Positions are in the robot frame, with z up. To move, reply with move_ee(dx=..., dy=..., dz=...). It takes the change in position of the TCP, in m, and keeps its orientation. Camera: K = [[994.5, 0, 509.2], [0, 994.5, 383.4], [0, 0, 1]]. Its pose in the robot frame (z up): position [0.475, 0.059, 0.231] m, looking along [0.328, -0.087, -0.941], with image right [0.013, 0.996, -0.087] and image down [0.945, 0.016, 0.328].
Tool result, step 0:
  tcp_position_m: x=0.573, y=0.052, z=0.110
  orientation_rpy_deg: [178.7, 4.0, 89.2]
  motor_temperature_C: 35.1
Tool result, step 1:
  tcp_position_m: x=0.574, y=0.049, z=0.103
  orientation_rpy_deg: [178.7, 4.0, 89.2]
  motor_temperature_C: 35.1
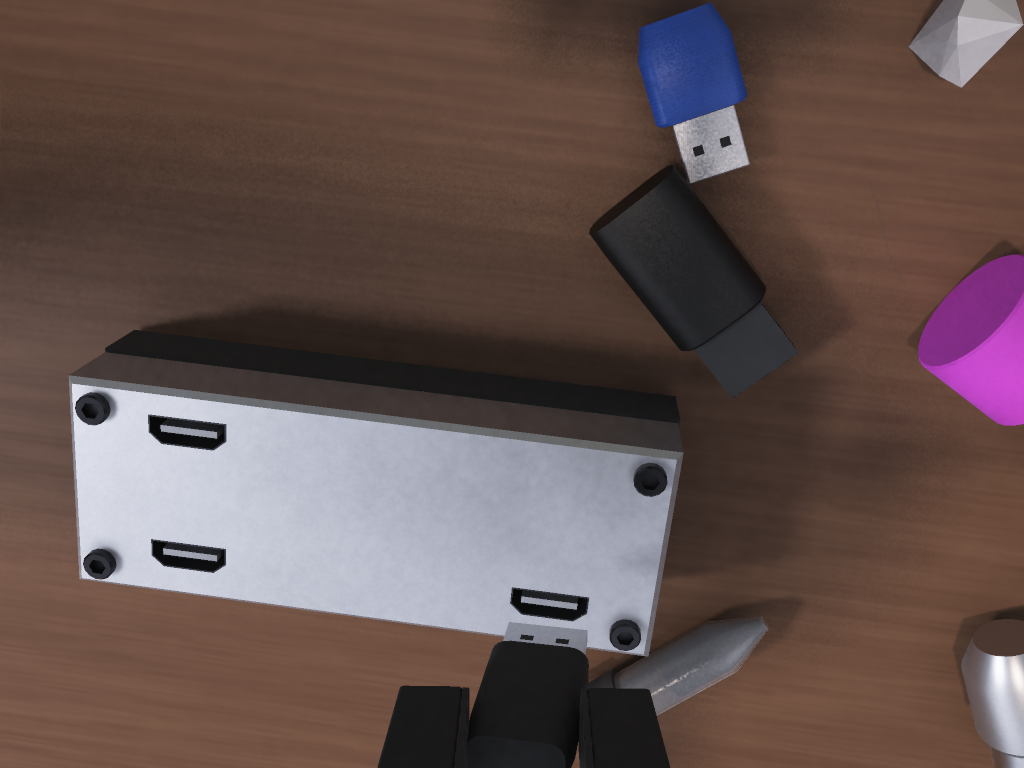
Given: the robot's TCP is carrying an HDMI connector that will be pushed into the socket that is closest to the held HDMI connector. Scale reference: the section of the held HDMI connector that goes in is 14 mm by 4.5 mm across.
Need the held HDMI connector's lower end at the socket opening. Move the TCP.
move_ee(dx=0.006, dy=-0.001, dz=-0.020)
